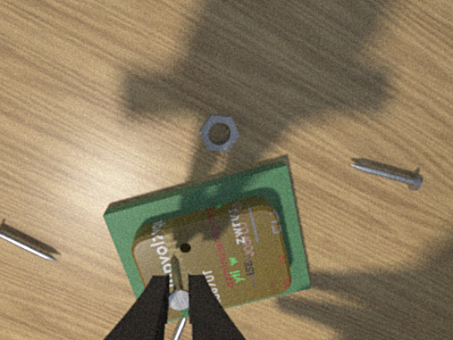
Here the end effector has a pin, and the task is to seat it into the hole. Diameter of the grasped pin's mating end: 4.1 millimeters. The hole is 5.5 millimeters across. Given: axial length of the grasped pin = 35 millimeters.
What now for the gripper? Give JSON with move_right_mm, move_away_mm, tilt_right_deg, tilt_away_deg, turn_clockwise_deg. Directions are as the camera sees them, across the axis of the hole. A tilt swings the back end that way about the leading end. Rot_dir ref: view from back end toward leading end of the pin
{"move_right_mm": 5.5, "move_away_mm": -1.5, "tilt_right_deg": -5, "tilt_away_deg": 0, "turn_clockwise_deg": 0}
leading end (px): (173, 254)
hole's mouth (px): (185, 248)
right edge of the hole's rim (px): (191, 248)
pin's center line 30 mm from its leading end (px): (178, 292)
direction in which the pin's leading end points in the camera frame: [-0.08, -0.37, 0.93]
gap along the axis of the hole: 4.0 mm
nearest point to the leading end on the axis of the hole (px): (185, 252)
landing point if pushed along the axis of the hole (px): (173, 250)
